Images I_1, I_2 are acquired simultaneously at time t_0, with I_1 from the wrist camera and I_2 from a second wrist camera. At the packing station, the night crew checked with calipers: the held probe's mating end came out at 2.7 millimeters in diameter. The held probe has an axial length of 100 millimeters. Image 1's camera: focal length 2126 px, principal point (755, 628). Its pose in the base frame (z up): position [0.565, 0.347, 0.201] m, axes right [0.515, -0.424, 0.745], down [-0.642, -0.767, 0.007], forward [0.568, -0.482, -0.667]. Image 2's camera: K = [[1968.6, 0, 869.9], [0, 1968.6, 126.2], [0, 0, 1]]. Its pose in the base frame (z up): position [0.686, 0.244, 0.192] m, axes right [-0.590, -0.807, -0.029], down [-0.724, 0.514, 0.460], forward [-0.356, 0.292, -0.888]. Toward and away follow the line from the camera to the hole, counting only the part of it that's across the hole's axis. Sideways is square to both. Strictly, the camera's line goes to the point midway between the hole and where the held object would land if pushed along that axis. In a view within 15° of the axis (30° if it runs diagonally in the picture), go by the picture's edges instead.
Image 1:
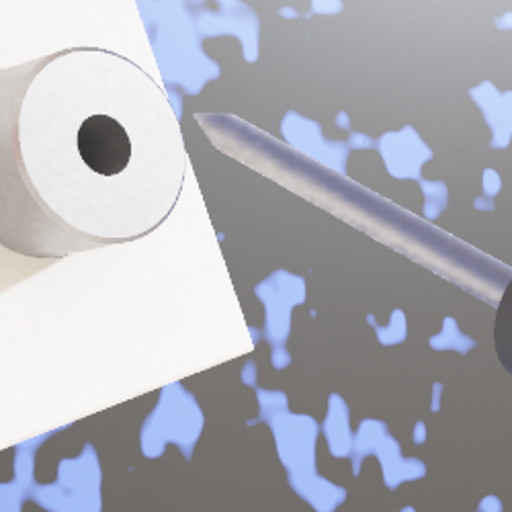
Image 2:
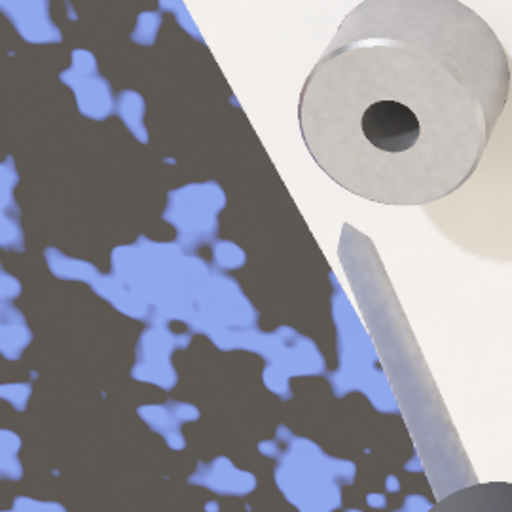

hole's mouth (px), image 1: (104, 145)
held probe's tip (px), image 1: (196, 115)
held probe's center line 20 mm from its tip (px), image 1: (361, 208)
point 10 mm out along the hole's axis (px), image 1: (179, 125)
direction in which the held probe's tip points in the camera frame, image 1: [-0.69, -0.44, 0.57]
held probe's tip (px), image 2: (345, 224)
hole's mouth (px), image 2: (390, 126)
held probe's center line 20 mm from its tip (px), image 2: (405, 367)
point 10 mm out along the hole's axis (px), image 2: (357, 189)
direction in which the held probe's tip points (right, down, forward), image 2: [-0.41, -0.41, 0.81]
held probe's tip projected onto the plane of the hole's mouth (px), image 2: (391, 137)
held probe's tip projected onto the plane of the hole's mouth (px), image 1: (93, 143)
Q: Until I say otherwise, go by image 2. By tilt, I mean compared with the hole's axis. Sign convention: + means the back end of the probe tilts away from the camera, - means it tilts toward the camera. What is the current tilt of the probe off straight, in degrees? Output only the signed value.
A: -14
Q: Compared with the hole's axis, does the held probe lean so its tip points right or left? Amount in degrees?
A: 22° left
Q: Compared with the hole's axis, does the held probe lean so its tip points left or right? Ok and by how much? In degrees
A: 22° left
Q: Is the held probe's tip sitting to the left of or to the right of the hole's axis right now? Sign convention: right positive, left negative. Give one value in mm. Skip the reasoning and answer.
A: +0.4
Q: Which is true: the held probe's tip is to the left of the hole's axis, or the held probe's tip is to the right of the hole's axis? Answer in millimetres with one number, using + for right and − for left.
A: +0.4
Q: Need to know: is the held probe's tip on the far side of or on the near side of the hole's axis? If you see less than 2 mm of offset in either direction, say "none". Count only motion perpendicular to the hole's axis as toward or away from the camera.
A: none
